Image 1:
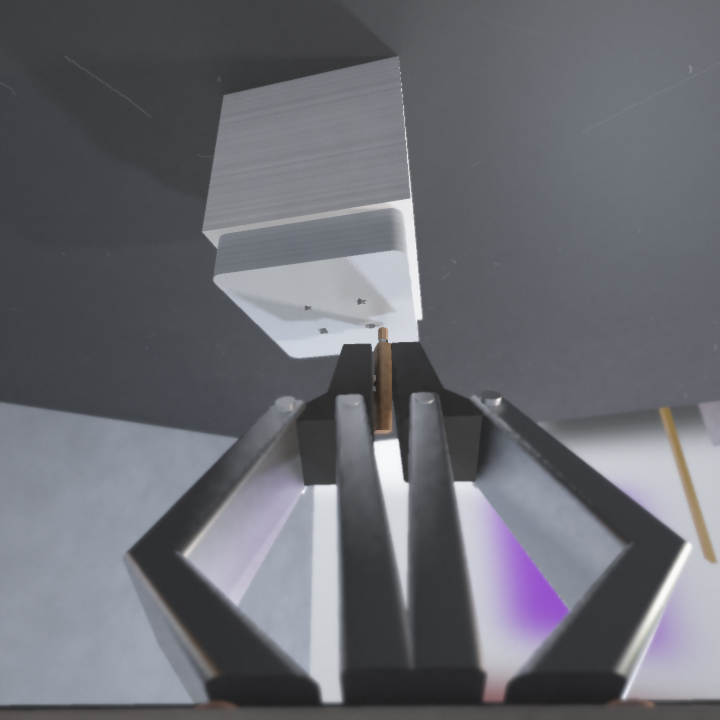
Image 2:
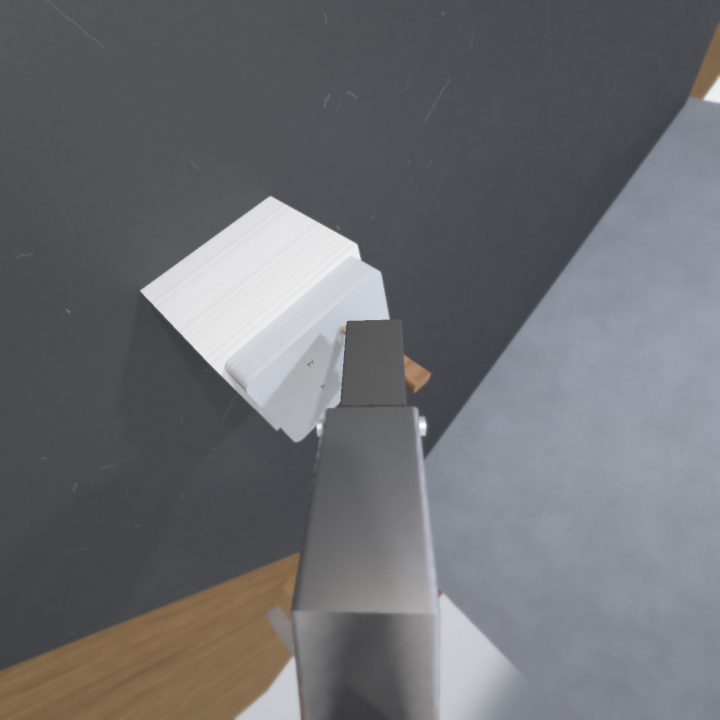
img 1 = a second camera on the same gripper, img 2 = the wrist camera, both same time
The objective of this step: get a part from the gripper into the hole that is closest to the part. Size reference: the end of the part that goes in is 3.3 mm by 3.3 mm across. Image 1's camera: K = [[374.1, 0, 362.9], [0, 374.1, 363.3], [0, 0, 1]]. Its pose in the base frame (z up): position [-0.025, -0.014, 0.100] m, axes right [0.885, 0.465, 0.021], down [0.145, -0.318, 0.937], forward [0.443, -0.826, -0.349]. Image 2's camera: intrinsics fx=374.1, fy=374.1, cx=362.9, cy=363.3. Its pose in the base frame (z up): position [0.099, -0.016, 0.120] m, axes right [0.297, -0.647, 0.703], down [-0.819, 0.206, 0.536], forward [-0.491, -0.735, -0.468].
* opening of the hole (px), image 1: (370, 326)
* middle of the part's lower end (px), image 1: (383, 328)
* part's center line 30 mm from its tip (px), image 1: (382, 411)
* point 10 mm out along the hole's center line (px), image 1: (370, 351)
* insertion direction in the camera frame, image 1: [-0.02, -0.94, 0.35]
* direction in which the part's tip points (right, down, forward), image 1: [0.02, -0.95, 0.31]
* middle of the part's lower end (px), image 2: (344, 328)
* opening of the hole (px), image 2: (343, 334)
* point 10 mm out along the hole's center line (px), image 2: (362, 347)
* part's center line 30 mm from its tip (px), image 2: (406, 371)
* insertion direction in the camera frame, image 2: [-0.70, -0.54, 0.47]
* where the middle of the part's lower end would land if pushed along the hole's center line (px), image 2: (342, 326)
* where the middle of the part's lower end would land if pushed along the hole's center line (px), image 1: (382, 325)

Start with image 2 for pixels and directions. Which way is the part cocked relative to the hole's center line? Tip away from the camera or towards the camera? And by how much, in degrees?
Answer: towards, 3 degrees

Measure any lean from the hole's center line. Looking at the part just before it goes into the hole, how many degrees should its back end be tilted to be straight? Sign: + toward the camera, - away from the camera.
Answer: +3°

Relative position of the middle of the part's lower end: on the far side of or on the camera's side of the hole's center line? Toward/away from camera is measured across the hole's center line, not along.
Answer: camera's side

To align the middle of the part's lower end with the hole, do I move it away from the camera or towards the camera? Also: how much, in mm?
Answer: away, 4.2 mm

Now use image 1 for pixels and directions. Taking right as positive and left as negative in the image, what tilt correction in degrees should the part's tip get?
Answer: -3°

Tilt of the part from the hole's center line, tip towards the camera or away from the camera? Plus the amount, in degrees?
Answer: towards, 2 degrees

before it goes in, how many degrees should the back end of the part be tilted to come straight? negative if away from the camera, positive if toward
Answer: +2°
